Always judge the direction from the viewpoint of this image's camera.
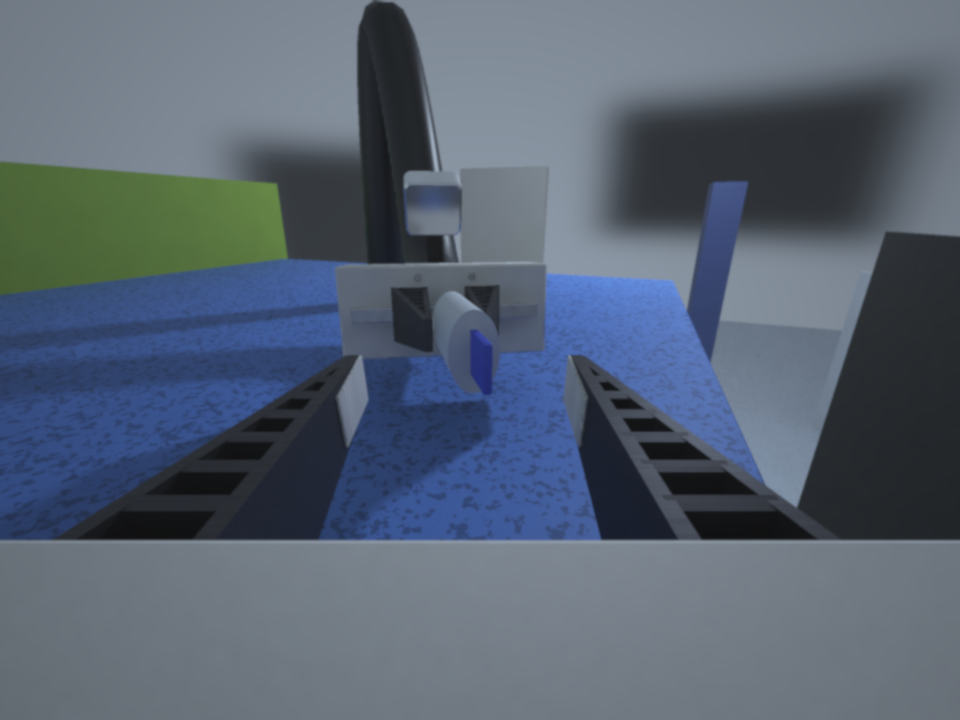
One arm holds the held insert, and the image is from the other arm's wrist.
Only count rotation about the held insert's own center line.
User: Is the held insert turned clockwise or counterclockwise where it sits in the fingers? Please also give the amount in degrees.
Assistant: 0°
